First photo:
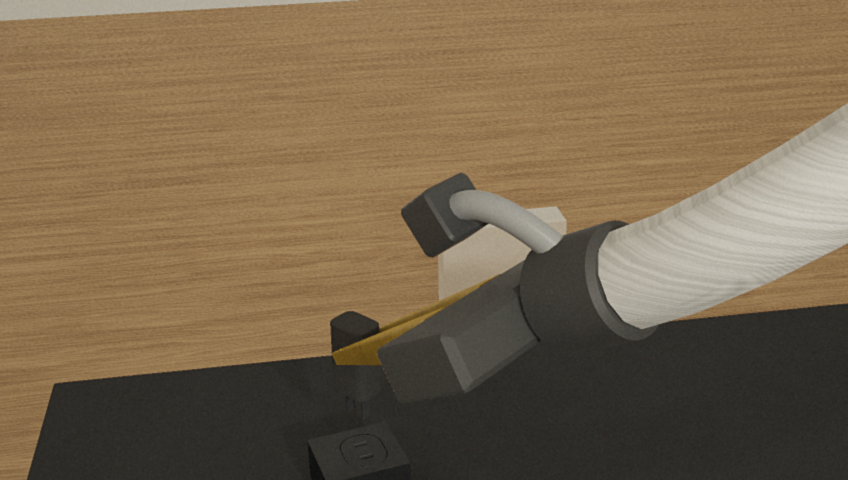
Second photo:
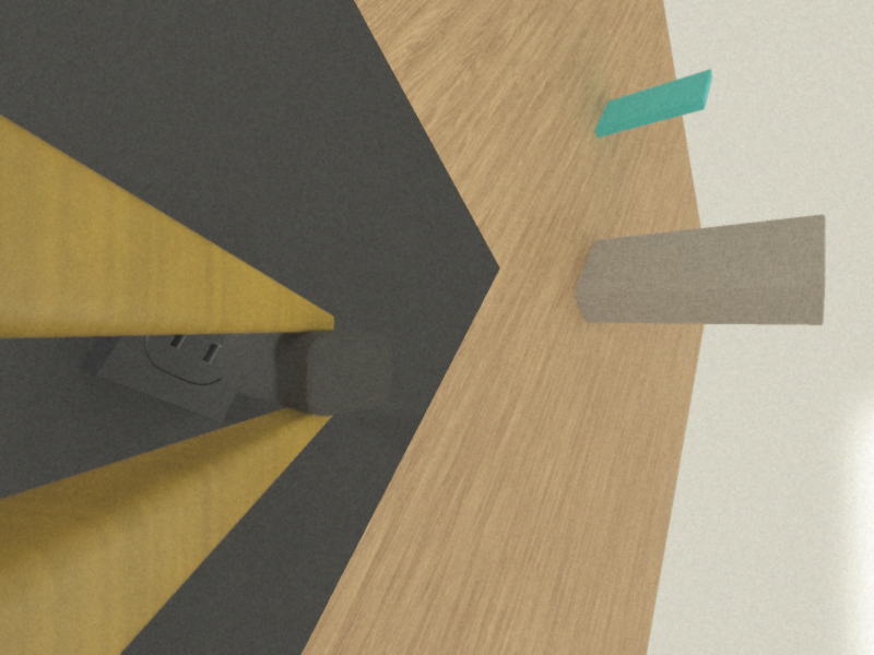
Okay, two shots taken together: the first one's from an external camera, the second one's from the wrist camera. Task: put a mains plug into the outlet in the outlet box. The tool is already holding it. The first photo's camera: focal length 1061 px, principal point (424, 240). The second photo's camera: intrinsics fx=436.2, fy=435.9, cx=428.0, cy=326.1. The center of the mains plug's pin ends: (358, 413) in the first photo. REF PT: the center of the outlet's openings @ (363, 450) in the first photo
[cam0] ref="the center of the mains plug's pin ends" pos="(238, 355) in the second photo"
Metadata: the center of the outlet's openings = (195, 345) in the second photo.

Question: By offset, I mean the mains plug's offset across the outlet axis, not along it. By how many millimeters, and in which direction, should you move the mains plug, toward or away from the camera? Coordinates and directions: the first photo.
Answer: 5.6 mm toward the camera
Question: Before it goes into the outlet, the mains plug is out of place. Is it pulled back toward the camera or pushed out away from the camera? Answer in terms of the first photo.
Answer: Pushed out
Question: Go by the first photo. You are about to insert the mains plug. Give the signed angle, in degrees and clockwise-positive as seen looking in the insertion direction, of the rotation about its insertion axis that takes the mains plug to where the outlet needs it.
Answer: +28°
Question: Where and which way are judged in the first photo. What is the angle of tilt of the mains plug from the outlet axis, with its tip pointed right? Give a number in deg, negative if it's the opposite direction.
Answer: -1
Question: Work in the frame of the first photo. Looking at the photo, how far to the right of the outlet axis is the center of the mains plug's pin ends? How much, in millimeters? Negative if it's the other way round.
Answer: -1.8
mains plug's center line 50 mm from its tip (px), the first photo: (355, 341)
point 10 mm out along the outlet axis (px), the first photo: (362, 436)
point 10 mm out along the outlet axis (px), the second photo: (207, 346)
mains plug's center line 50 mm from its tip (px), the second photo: (324, 368)
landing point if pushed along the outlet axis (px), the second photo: (210, 351)
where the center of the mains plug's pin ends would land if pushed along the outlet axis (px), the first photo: (360, 445)
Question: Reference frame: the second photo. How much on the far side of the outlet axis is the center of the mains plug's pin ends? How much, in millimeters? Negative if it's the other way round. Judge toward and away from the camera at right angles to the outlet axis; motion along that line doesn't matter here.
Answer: +5.6
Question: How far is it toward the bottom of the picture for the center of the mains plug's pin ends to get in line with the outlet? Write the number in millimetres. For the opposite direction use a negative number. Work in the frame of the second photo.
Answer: -1.8
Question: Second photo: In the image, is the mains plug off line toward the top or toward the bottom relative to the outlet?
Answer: Toward the bottom
